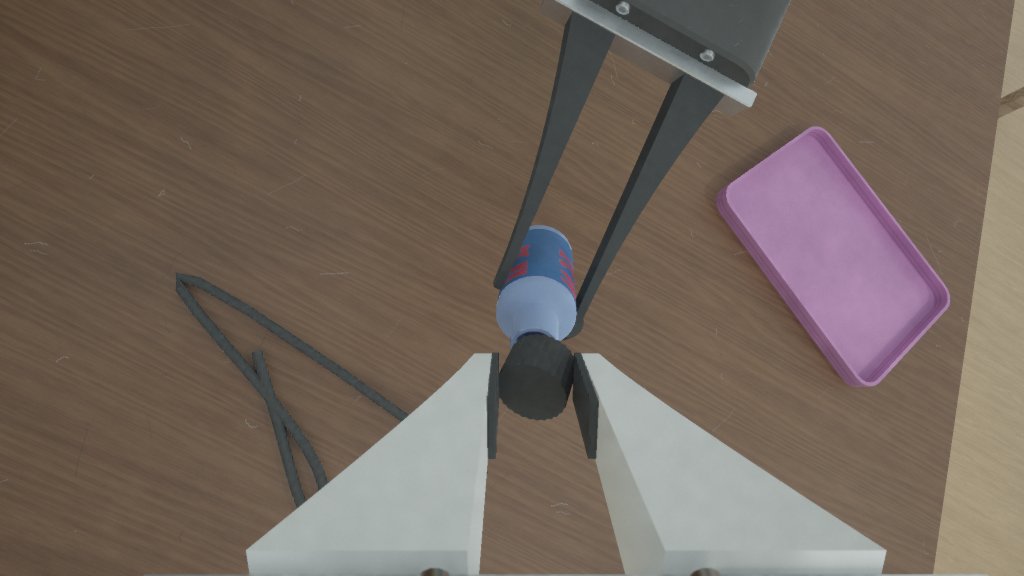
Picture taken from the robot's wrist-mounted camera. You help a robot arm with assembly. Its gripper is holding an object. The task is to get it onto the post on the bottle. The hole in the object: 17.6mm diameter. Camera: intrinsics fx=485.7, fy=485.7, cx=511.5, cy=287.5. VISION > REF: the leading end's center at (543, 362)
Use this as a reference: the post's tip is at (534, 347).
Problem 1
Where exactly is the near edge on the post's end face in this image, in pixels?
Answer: (534, 327)
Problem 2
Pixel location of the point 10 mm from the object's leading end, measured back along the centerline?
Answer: (534, 383)
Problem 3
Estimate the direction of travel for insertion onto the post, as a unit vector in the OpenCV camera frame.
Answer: [0.07, -0.51, 0.85]
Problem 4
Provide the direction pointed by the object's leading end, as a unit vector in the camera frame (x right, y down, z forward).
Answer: [0.30, -0.51, 0.80]
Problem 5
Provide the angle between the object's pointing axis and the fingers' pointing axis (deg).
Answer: 25°
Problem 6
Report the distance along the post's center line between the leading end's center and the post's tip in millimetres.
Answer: 7.3 mm
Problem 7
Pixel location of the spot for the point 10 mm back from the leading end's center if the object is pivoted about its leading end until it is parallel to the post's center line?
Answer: (542, 383)
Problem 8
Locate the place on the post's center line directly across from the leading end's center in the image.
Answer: (533, 361)
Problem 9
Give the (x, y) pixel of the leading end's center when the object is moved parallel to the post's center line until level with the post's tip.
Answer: (543, 347)
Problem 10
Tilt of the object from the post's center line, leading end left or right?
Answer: right
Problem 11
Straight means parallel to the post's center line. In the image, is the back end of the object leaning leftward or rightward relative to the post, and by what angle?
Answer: Leftward, 14°
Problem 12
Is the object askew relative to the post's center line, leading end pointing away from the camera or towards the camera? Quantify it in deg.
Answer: towards, 1°
